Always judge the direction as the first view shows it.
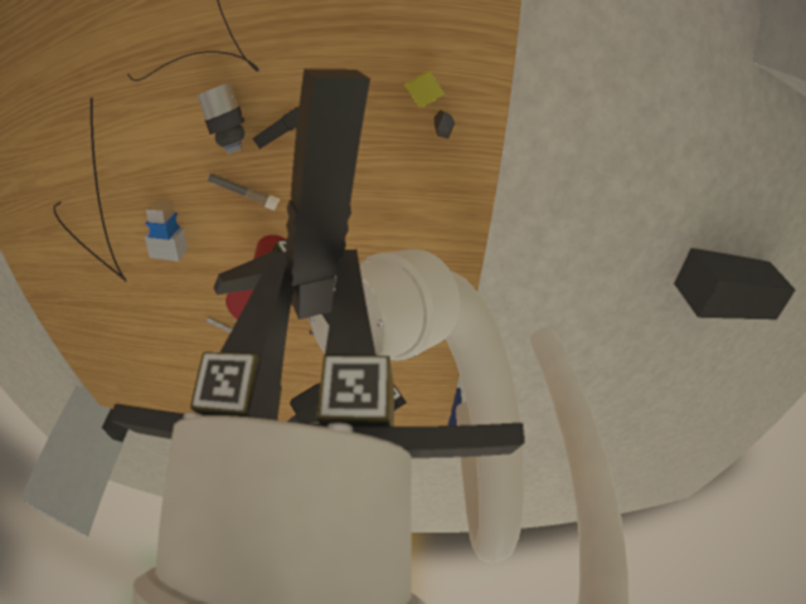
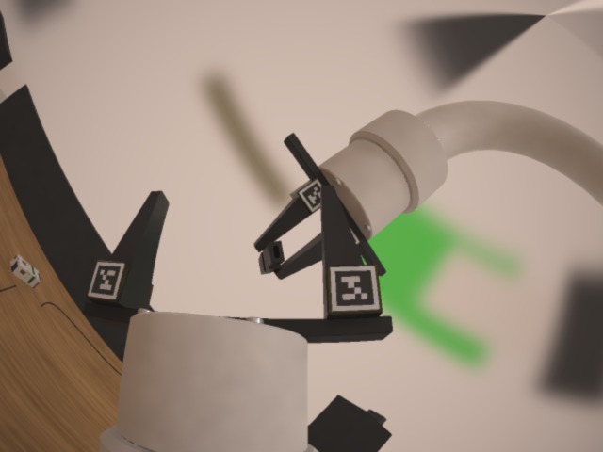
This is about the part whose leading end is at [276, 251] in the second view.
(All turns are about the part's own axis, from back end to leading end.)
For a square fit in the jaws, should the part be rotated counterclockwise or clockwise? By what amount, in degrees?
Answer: 30 degrees clockwise
